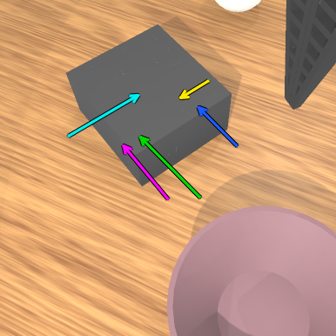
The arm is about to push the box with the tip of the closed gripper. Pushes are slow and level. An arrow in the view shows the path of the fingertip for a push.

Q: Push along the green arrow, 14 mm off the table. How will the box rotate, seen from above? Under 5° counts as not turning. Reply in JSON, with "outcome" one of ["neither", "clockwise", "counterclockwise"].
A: {"outcome": "clockwise"}
